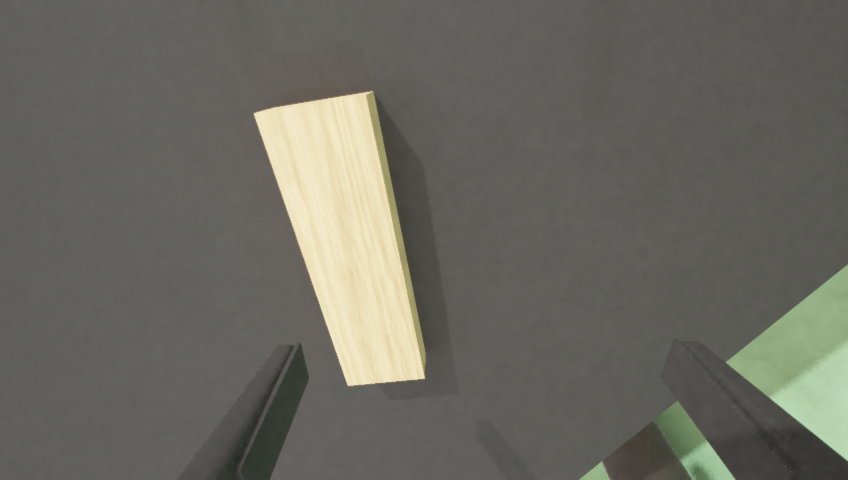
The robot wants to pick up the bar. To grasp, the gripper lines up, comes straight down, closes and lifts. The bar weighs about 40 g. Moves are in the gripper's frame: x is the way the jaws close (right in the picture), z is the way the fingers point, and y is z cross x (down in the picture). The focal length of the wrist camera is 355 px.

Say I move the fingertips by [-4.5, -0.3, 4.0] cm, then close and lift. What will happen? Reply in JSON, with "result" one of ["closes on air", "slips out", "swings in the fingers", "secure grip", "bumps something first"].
{"result": "closes on air"}

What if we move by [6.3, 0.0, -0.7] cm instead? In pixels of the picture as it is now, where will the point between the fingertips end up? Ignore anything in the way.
[739, 376]

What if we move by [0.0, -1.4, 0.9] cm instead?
[480, 297]

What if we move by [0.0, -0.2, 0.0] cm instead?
[484, 354]
